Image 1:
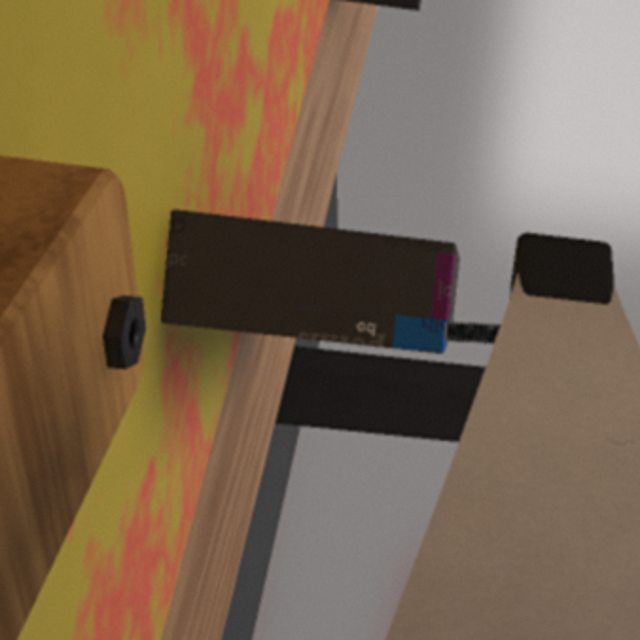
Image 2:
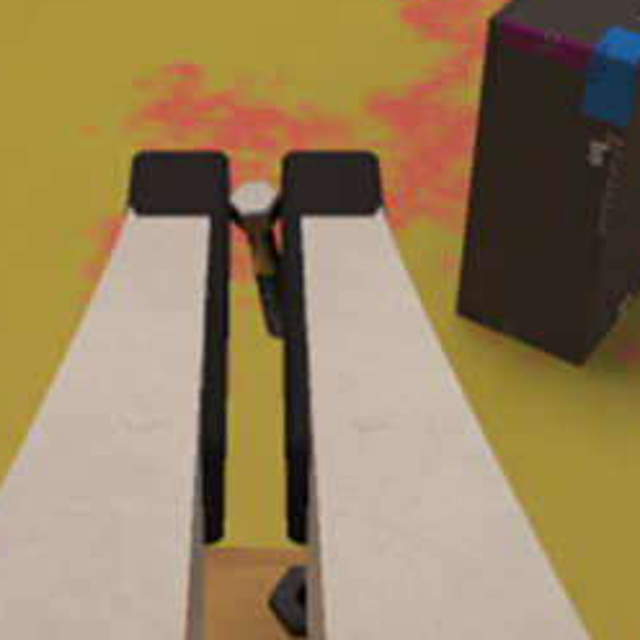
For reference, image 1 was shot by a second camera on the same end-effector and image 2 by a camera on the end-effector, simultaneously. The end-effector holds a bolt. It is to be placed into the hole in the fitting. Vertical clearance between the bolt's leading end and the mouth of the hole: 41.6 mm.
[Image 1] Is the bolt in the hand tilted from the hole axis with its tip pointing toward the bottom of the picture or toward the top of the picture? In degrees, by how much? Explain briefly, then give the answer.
Tip at (447, 331)
10 mm back along its center line: (519, 335)
If it were straight, that would be at (519, 339)
The difference has a component of 3.4 px toward the top of the picture
At about 7.28 px/mm, that's 3.4 / 7.28 = 0.5 mm
Its back end leans asin(0.5 / 10) = 3° that way, so its tip points toward the bottom of the picture
Final answer: 3° down
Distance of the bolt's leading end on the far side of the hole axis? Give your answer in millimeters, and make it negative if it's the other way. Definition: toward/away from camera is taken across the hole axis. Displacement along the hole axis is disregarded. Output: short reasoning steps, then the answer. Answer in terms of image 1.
Image 1: tip at (447, 331), hole at (134, 332)
Image 2: tip at (280, 330), hole at (312, 595)
Let g be the gap along the axis, d the offset away from image 1's camera, and s the offset downward in image 1
s ≈ -4.9 mm
In image 1 it looks 39.7 mm out along the axis: 0.96 g + 0.28 d = 39.7
In image 2 it looks -4.5 mm across the axis (right is positive): 0.58 d + 0.82 s = -4.5
Solving: g = 41.6 mm, d = -0.8 mm
Final answer: -0.8
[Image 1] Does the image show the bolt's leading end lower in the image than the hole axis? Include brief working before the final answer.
Tip at (447, 331), hole at (134, 332)
Gap along the axis ≈ 41.6 mm
Pushed straight in, it lands at (136, 296)
Its miss has a component of 36.5 px toward the top of the picture
Scale that way ≈ 7.45 px/mm
Offset = 36.5 / 7.45 = 4.9 mm
Final answer: No
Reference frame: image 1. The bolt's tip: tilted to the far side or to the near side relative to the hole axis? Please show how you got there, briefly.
If it were straight, the bolt would be seen about 89° from end-on
It's seen about 79° from end-on
Its back end leans 89 - 79 = 10° to the near side, so its tip points to the far side
Final answer: Far side
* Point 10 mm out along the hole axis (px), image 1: (209, 341)
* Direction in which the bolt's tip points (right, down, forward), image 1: [-0.99, -0.06, 0.09]
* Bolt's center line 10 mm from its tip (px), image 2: (267, 264)
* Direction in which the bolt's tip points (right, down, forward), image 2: [0.15, 0.70, 0.70]
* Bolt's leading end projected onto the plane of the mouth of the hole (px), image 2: (276, 580)
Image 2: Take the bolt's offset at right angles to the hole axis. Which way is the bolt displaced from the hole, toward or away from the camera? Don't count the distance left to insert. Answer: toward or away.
away
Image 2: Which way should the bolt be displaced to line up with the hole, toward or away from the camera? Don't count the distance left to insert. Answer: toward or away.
toward
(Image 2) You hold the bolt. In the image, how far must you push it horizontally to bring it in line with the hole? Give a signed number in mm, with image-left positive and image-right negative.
-4.5 mm
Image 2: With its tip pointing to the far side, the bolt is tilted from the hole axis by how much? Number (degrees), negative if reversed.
7
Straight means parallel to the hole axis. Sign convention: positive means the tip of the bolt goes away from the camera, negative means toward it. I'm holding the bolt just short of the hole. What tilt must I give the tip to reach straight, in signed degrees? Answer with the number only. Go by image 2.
-7
